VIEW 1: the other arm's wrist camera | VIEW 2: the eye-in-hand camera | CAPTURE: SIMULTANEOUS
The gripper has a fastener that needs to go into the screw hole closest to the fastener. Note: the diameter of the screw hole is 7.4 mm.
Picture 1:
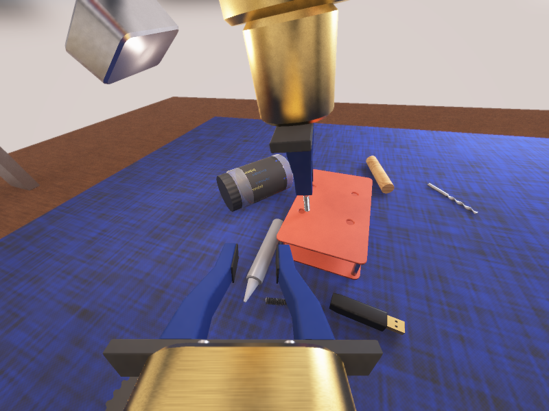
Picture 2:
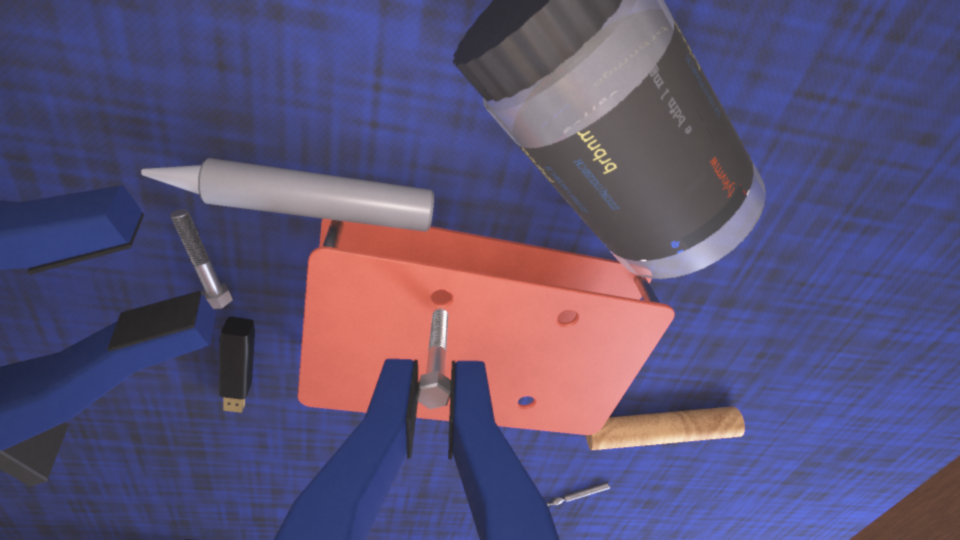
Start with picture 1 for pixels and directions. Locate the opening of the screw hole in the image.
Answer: [301, 210]

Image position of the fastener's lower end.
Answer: [307, 209]

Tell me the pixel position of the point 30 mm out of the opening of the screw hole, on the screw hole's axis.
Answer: [303, 188]

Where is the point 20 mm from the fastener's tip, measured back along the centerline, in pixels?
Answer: [306, 195]

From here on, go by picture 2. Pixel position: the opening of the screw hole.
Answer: [441, 298]

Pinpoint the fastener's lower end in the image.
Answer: [440, 315]

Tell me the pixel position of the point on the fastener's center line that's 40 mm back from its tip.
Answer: [433, 395]

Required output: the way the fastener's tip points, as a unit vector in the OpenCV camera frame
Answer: [-0.02, -0.51, 0.86]

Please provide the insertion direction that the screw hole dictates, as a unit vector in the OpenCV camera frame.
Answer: [-0.08, -0.59, 0.80]

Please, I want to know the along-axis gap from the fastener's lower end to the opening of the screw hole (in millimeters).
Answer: 2.3 mm

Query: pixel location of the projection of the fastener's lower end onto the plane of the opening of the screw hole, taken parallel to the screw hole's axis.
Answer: [440, 310]

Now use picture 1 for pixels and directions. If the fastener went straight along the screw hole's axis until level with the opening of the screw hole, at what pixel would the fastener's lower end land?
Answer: [307, 211]

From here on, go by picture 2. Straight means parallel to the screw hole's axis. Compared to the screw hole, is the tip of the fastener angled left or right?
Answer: Right.

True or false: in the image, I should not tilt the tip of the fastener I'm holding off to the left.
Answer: False

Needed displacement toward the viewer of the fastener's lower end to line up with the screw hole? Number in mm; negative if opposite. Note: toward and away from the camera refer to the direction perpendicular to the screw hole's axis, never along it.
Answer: 5.6

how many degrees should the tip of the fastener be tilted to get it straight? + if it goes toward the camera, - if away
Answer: +6°

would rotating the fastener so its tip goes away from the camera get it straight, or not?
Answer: no

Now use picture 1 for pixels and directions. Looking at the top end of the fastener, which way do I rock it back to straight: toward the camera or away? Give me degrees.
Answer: Away from the camera, 3°

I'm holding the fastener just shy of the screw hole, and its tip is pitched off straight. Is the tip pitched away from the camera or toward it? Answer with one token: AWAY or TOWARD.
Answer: AWAY
